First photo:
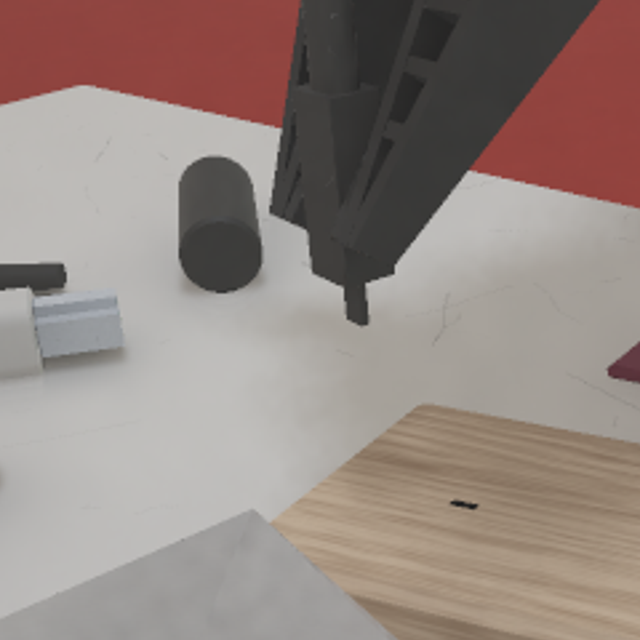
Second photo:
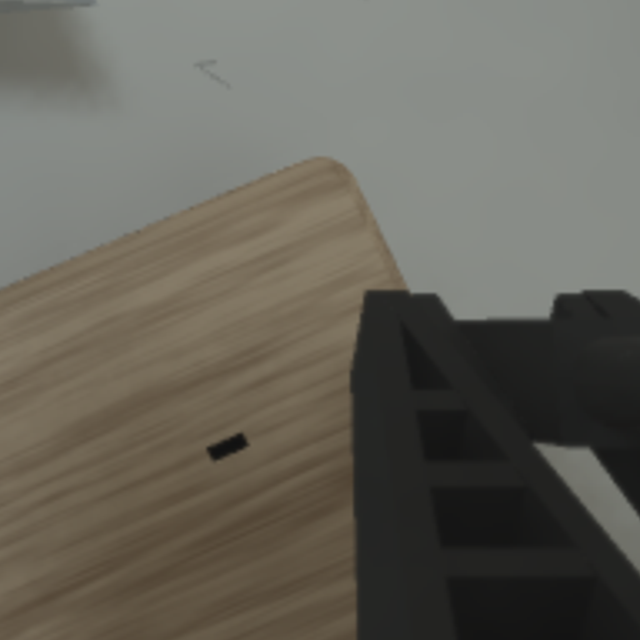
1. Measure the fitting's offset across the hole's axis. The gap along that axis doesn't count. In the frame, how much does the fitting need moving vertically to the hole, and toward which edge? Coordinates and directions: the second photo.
9.5 mm, toward the bottom edge
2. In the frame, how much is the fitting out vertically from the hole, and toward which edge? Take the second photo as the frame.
9.5 mm, toward the top edge
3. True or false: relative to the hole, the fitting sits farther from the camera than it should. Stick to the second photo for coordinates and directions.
True
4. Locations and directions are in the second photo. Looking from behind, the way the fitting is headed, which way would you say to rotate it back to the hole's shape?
Counterclockwise.
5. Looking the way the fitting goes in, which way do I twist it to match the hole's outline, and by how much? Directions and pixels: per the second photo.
Counterclockwise, 23°
